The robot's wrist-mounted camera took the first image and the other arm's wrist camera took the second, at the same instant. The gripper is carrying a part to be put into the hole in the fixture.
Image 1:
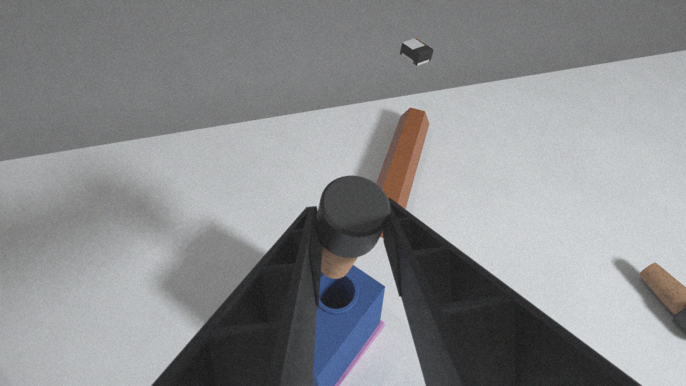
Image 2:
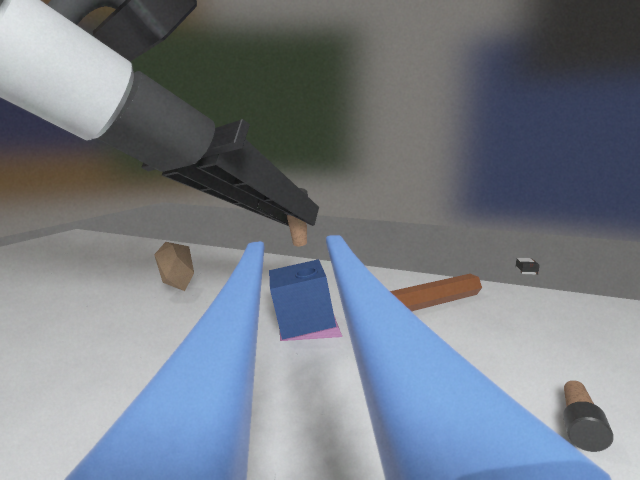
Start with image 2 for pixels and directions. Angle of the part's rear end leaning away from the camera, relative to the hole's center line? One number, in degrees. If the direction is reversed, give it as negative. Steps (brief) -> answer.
If it were straight, the part would be seen about 74° from end-on
It's seen about 65° from end-on
Its rear end leans 74 - 65 = 9° towards the camera, so its tip points away from the camera
So: -9
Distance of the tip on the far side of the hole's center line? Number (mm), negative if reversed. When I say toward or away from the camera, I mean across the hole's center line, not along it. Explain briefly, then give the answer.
Image 2: tip at x=300, y=243, hole at x=306, y=271
Image 1: tip at x=334, y=264, hole at x=336, y=290
Let g be the gap along the axis, d the offset away from image 2's camera, and s the offset to the right in image 2
s ≈ 0.0 mm
In image 2 it looks 23.7 mm out along the axis: 0.94 g + 0.34 d = 23.7
In image 1 it looks 0.1 mm across the axis (right is positive): -0.72 d + 0.69 s = 0.1
Solving: g = 25.3 mm, d = -0.1 mm
So: -0.1
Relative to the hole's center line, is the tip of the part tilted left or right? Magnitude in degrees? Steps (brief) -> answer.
Tip at x=300, y=243
20 mm back along its center line: x=297, y=220
If it were straight, that would be at x=295, y=219
The difference has a component of 2.0 px right
At about 1.26 px/mm, that's 2.0 / 1.26 = 1.6 mm
Its rear end leans asin(1.6 / 20) = 5° that way, so its tip points left
So: Left, 5°
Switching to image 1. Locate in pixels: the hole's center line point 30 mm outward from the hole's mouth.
x=334, y=258
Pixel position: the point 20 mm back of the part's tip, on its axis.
x=343, y=240
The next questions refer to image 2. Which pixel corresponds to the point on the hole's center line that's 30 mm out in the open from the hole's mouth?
x=298, y=237
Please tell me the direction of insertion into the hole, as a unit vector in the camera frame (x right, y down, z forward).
[0.18, 0.94, 0.28]
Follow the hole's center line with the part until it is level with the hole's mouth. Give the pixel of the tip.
x=306, y=271
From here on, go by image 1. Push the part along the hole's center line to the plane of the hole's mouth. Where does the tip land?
x=336, y=291
